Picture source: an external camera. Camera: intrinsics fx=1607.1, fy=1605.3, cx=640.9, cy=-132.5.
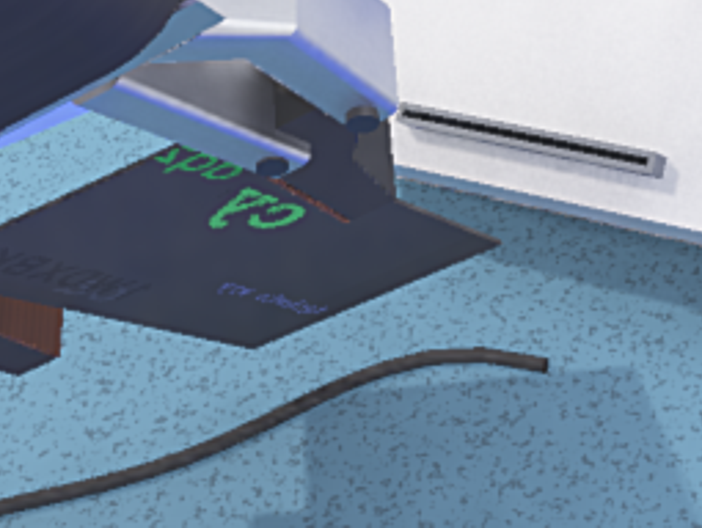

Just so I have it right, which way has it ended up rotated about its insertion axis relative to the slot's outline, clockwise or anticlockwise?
Anticlockwise
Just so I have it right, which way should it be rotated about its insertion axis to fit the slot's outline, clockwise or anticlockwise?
Clockwise
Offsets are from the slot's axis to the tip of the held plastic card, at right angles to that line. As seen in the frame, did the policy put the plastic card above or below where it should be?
Below
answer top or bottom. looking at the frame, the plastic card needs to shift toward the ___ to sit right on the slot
top
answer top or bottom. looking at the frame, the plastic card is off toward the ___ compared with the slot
bottom
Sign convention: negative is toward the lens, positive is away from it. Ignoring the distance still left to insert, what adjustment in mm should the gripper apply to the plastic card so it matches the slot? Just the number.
-13
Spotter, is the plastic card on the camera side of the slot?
No
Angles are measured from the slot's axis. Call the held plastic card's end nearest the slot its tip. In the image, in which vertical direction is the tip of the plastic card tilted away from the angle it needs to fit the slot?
Down
